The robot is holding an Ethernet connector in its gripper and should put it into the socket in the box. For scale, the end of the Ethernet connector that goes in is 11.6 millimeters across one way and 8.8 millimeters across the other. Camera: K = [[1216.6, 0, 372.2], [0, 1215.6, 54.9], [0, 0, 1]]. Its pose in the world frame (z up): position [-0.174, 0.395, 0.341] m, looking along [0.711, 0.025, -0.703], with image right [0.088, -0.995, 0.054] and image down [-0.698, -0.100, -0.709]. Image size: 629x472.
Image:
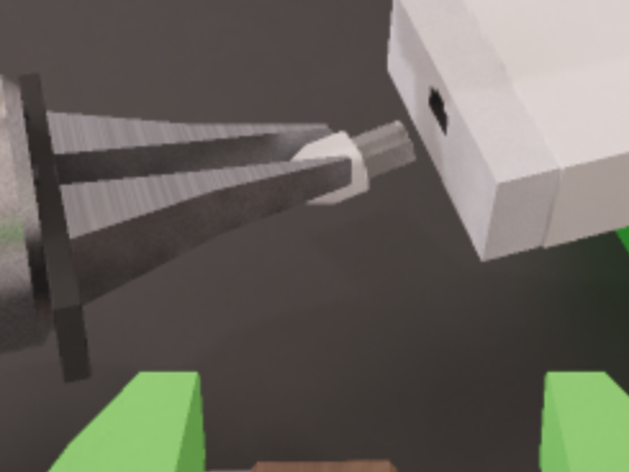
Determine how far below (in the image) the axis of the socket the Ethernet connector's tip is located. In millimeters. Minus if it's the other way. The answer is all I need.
6.0

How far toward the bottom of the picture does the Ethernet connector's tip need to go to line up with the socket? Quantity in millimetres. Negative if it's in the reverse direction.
-6.0

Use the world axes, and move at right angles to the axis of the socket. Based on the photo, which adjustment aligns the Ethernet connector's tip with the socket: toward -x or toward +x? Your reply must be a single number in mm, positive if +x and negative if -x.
-0.9

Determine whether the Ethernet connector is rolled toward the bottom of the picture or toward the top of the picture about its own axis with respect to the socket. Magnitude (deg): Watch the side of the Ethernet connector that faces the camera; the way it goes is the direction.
Hard to tell from this view: probably between 27.0° up and 2.0° down. I'd look again from closer, or from another side.

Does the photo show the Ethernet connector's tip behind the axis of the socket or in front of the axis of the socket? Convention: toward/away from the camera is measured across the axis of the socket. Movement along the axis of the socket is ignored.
behind

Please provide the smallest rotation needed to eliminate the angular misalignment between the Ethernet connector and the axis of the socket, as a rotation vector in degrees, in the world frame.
[6, 3, -5]

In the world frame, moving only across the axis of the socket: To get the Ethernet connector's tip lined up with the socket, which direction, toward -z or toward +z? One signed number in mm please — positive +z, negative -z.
10.6

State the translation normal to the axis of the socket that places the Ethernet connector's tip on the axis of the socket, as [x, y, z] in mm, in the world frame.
[-0.9, -0.4, 10.6]
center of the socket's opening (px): (438, 110)
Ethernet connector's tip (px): (406, 140)
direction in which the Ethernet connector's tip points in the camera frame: [0.91, -0.34, 0.24]
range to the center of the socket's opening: 33.1 cm
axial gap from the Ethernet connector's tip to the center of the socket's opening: 8.2 mm
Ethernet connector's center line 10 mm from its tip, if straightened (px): (371, 148)
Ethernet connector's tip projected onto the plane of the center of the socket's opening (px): (433, 134)
